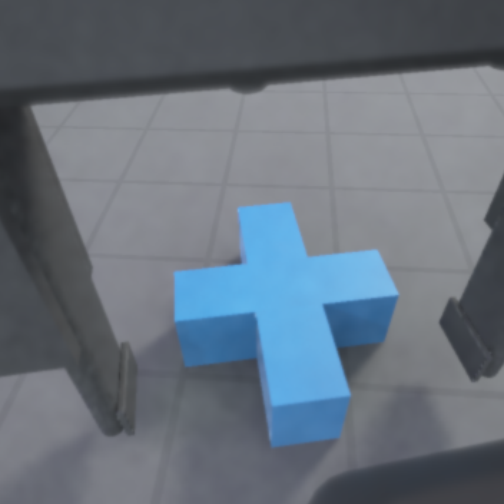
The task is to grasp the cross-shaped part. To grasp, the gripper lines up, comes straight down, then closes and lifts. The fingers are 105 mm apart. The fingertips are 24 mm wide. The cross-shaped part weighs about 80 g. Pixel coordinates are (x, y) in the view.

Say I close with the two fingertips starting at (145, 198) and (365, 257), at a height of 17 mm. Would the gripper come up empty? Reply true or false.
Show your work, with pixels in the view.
Way in: a finger hits the cross-shaped part at (365, 251).
Answer: true
